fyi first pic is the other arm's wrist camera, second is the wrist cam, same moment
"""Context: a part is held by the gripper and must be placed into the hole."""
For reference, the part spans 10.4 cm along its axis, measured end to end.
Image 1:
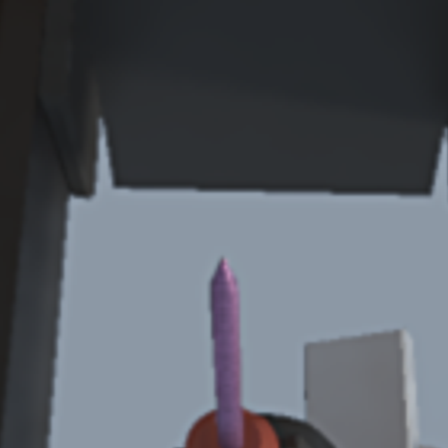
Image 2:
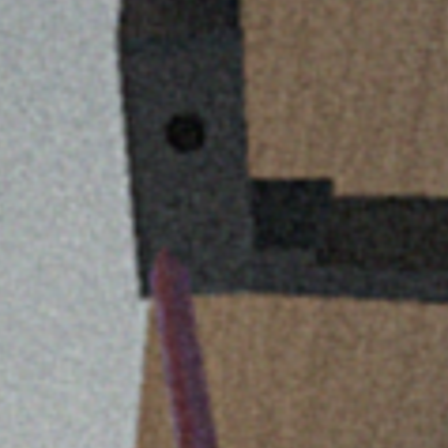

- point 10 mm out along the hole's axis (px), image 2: (184, 177)
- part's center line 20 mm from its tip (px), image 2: (184, 371)
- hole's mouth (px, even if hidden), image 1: (219, 138)
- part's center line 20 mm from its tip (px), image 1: (227, 360)
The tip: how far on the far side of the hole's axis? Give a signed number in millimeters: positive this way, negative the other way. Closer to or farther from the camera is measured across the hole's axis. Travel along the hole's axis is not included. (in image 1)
1.6
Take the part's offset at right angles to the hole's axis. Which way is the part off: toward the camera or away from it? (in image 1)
Away from the camera, 1.6 mm.
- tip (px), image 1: (222, 259)
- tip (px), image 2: (164, 250)
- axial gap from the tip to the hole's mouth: 24.7 mm
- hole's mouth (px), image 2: (185, 132)
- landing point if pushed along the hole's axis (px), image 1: (217, 123)
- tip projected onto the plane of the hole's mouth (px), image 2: (169, 131)
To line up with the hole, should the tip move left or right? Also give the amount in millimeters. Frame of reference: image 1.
0.1 mm right
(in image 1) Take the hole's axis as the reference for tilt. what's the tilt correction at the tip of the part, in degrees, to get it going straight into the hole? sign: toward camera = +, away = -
+6°
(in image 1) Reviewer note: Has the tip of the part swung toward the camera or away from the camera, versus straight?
The tip has swung 6° away from the camera.
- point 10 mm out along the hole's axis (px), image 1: (221, 198)
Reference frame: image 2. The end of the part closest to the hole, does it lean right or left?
It leans left.
